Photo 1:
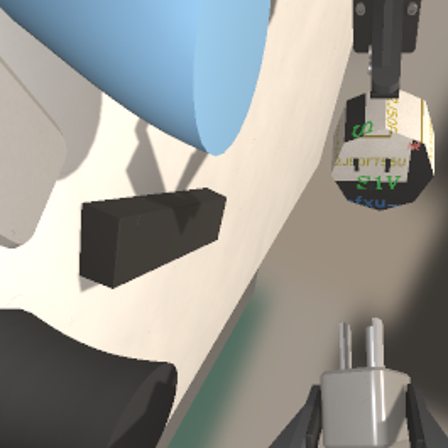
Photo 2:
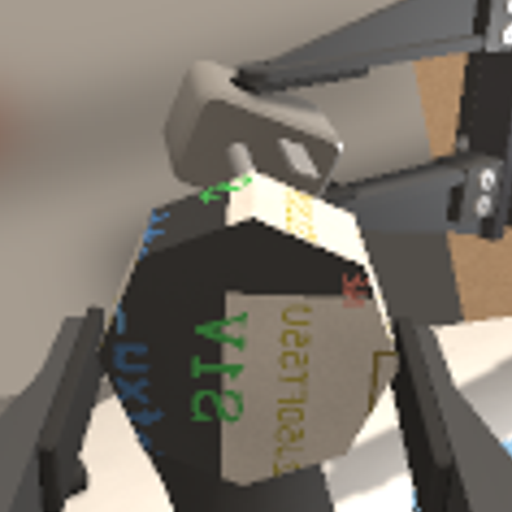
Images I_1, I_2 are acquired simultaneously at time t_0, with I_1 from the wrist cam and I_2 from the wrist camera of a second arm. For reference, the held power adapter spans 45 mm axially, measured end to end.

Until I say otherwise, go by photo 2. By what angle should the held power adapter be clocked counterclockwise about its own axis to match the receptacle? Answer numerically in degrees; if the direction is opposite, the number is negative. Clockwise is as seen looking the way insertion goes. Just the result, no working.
-22

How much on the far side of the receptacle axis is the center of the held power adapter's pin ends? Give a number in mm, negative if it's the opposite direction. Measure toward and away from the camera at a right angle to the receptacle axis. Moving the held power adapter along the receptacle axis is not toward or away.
0

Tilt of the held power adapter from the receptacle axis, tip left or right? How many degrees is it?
right, 10 degrees

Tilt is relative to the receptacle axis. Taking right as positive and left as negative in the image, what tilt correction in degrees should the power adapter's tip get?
-10°

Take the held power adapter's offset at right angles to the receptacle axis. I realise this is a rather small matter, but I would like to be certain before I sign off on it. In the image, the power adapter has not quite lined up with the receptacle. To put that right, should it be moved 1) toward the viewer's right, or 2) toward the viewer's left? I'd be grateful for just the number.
2

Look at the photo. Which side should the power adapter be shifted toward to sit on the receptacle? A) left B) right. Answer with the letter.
A

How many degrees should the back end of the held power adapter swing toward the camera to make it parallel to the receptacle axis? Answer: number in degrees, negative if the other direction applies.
-5

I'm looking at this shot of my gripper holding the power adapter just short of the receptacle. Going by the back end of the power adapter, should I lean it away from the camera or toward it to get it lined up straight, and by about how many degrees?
Away from the camera, 5°
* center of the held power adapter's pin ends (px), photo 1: (366, 323)
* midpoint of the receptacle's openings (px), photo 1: (371, 175)
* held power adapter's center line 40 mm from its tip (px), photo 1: (370, 431)
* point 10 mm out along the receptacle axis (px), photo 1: (370, 196)
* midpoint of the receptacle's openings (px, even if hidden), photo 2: (247, 328)
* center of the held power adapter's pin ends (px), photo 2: (272, 192)
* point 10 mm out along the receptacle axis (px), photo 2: (248, 301)
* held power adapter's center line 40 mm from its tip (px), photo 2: (244, 129)
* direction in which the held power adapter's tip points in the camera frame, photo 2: [0.13, 0.56, -0.82]
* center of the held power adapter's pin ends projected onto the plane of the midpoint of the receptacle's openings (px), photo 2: (274, 327)
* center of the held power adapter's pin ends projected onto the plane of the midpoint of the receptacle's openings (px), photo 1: (372, 166)
